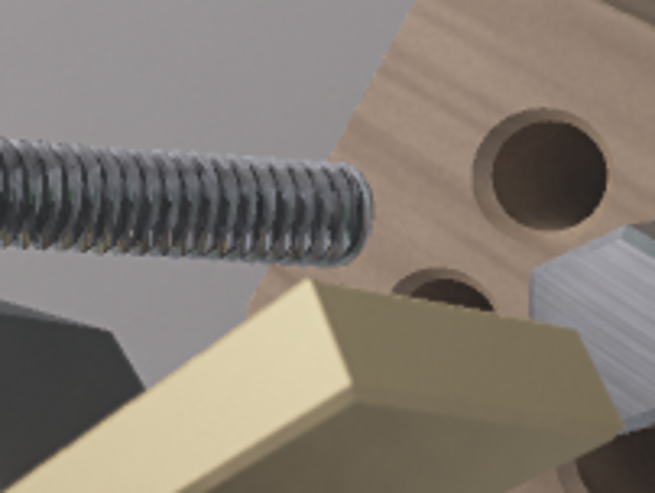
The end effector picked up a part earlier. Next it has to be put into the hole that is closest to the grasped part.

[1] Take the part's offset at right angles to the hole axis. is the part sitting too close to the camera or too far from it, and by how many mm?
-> too far from the camera, 0.7 mm

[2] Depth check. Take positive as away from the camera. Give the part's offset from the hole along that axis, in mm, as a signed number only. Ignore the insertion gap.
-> +0.7

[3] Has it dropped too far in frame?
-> Yes

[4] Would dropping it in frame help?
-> No

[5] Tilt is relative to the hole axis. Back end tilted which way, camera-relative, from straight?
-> Away from the camera.

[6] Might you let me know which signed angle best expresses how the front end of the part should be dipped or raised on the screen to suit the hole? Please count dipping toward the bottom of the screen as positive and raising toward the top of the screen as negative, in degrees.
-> -9°
